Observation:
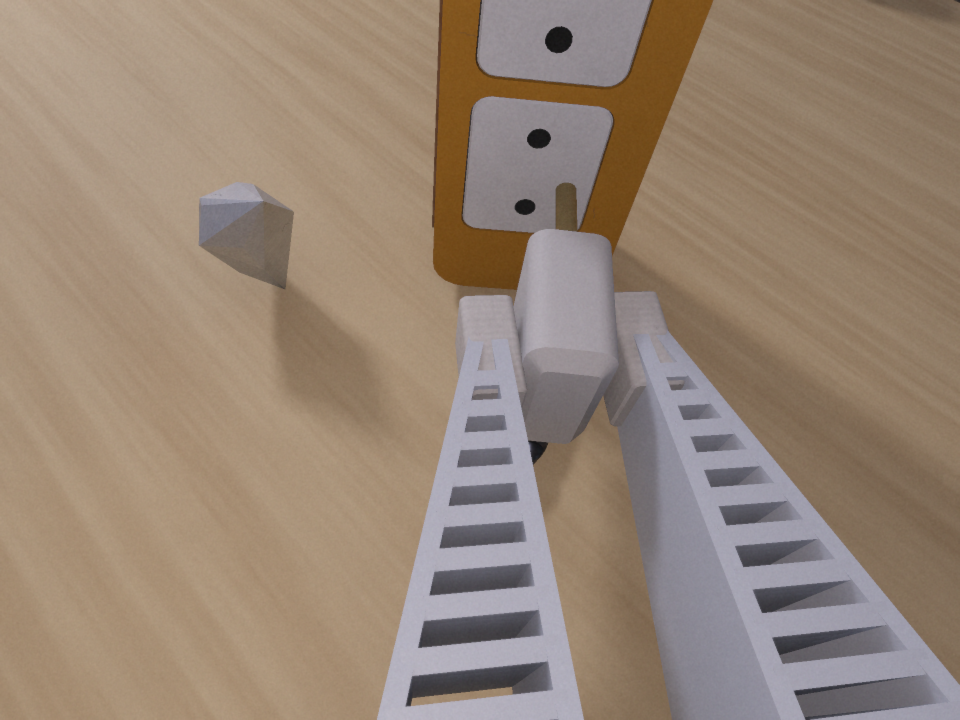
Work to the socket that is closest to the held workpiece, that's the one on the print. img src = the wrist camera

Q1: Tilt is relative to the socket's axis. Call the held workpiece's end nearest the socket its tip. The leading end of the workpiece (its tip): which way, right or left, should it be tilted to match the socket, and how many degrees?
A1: Left, 3°
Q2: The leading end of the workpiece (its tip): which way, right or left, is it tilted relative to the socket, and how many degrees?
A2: Right, 3°
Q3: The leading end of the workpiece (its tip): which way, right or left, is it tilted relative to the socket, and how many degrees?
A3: Right, 3°
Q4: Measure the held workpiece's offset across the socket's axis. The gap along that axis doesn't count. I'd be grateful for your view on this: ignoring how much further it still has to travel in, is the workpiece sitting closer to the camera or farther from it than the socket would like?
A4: farther
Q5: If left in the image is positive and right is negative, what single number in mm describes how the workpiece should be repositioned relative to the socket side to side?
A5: +5 mm
